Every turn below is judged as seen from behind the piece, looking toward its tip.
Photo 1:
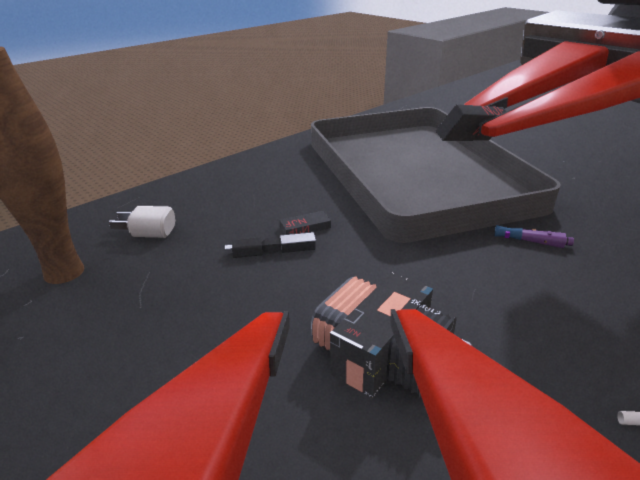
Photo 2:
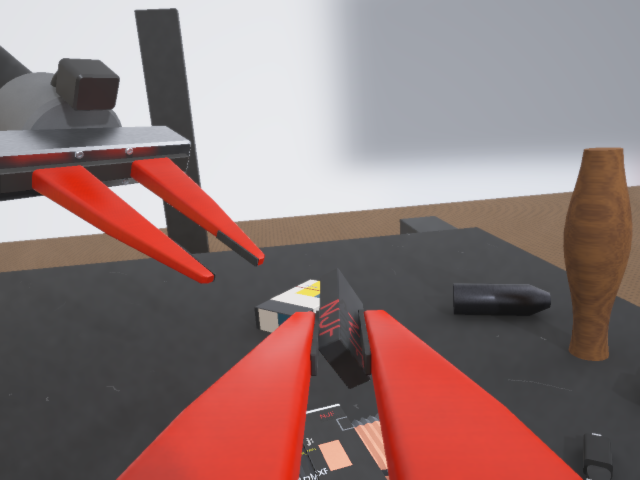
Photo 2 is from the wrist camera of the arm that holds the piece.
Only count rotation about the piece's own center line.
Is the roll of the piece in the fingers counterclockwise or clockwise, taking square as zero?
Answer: Counterclockwise
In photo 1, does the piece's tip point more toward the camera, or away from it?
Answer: Toward
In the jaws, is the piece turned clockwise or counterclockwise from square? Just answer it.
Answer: Counterclockwise
